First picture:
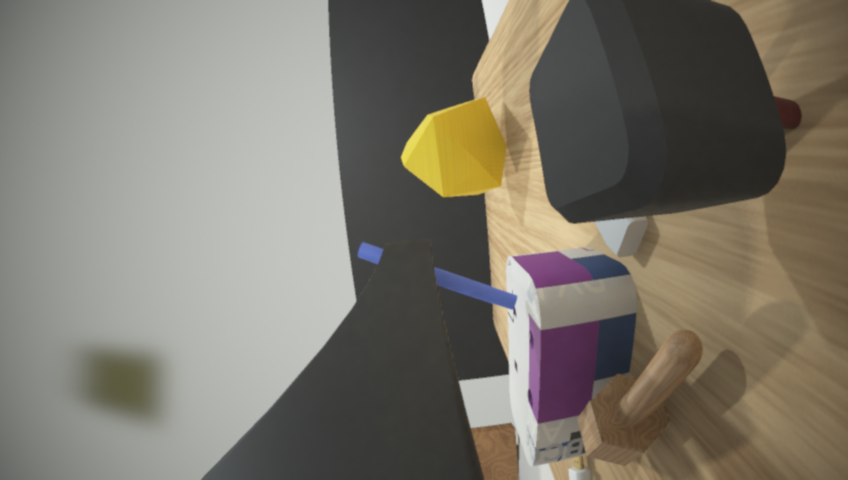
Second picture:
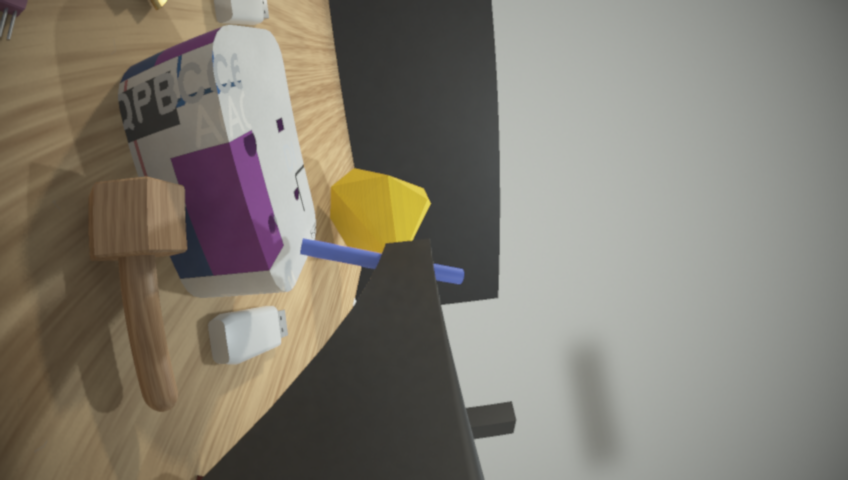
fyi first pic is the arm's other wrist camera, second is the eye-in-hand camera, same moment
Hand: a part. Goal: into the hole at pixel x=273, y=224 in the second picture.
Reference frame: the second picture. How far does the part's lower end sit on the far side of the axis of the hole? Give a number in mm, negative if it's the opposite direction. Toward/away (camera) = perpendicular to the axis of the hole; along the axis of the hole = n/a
10
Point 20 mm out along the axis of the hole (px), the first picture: (469, 347)
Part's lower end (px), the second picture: (301, 246)

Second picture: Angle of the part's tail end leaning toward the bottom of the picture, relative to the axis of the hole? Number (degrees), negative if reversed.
19

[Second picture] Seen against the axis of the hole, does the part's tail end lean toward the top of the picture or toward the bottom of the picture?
Down

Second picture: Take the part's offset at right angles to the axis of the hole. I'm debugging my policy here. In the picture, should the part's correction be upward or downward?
Upward
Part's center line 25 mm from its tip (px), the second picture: (379, 261)
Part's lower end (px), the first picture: (514, 302)
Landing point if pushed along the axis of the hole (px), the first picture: (525, 301)
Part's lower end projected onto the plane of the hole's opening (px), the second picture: (290, 247)
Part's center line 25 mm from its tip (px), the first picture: (441, 278)
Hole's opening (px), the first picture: (531, 339)

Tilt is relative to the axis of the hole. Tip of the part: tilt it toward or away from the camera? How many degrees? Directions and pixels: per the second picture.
Away, 17°

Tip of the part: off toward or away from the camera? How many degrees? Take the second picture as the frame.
Toward, 17°

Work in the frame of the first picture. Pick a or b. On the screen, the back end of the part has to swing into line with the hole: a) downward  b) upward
a

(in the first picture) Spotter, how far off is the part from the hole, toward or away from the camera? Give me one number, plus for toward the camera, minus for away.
-1 mm
